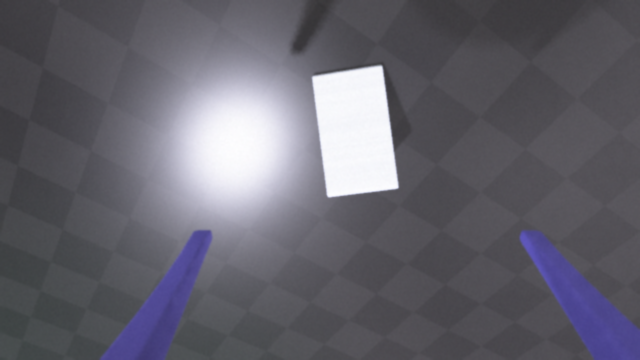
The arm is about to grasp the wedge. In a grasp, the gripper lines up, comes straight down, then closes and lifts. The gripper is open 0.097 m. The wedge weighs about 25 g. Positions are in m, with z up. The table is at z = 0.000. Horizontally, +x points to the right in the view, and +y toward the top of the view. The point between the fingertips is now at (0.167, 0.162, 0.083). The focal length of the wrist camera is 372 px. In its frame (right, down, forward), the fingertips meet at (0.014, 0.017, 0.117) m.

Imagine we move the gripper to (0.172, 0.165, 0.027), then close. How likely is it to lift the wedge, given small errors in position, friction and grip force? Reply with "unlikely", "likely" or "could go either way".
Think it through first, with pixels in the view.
Open fingertips: (255, 150) and (475, 148)
Their height above the table: 0.027 m
Way in: clear.
Between the pads: nothing. They close 0.004 m short of it.
Answer: unlikely

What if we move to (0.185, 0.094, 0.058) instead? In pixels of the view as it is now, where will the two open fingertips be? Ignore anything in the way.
(286, 315) and (496, 317)

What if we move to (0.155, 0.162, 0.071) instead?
(187, 211) and (468, 211)

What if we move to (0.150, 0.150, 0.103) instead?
(140, 307) and (479, 310)

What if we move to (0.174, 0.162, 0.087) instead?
(231, 243) and (550, 243)

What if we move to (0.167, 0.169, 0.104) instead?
(185, 262) and (564, 264)

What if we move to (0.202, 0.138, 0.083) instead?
(319, 289) and (603, 291)

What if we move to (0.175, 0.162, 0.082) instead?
(237, 231) and (543, 232)

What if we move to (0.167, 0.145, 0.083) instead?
(219, 274) and (506, 275)
